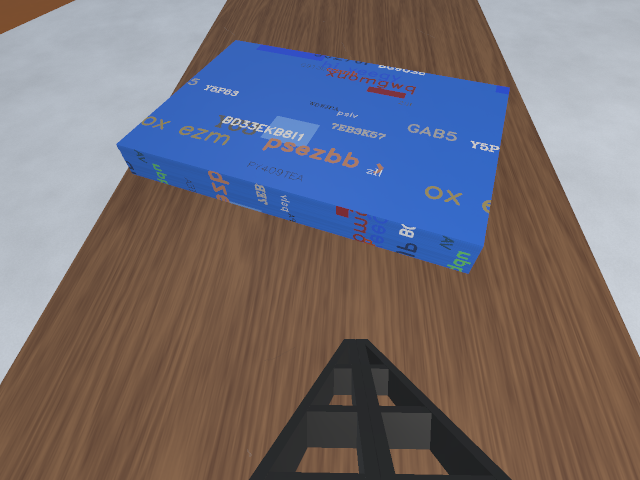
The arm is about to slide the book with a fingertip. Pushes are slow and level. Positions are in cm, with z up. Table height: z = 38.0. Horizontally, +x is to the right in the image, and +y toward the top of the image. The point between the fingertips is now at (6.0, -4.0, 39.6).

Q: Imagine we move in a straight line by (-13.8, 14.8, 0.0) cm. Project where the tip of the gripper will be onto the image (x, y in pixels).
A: (126, 125)

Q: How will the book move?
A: It slides, and turns clockwise by about 10° (seen from above).

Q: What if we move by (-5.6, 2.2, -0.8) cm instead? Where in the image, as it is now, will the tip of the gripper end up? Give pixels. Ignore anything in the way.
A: (225, 308)

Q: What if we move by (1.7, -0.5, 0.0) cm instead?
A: (402, 362)
